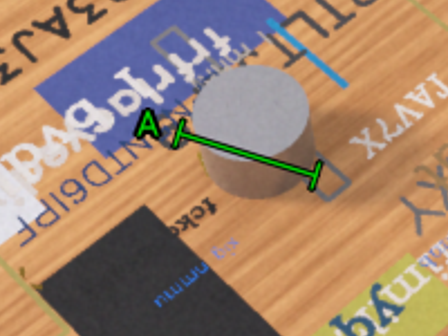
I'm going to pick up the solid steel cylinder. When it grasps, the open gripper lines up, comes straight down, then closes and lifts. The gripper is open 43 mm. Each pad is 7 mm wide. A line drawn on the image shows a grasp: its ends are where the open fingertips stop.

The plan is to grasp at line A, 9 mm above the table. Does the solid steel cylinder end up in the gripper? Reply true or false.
true
